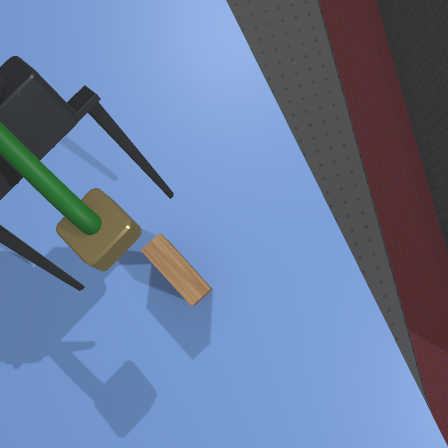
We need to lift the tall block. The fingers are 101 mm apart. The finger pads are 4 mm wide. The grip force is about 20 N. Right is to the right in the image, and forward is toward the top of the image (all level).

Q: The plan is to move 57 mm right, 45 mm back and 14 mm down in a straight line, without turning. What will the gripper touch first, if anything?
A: Nothing
